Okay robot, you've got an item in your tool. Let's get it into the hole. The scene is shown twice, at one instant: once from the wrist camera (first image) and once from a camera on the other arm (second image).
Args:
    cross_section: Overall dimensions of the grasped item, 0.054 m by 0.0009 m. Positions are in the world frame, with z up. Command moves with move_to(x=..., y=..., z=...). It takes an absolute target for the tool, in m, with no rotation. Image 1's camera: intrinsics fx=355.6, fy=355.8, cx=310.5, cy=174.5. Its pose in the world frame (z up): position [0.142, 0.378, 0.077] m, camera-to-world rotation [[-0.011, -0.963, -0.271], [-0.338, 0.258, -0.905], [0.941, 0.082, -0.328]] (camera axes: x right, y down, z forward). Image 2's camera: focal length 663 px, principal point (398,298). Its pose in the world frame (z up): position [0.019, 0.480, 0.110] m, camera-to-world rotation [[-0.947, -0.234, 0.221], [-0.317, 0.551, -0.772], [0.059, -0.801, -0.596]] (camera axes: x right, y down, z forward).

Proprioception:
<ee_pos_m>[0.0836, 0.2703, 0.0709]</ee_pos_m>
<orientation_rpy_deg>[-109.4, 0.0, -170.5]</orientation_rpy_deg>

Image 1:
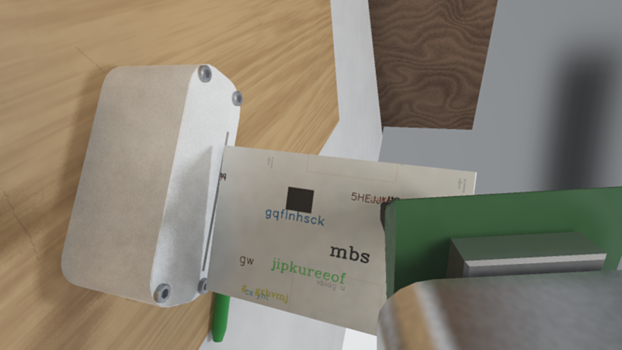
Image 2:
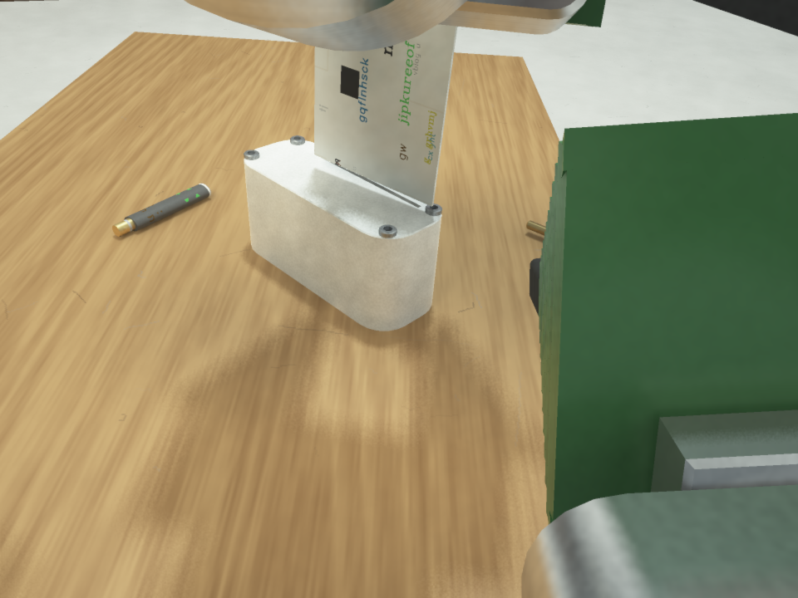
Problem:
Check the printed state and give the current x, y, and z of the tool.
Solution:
[0.0836, 0.2703, 0.0709]
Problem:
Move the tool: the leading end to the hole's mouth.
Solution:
move_to(x=0.0879, y=0.2635, z=0.0669)
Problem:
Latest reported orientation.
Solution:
[-109.4, 0.0, -170.5]
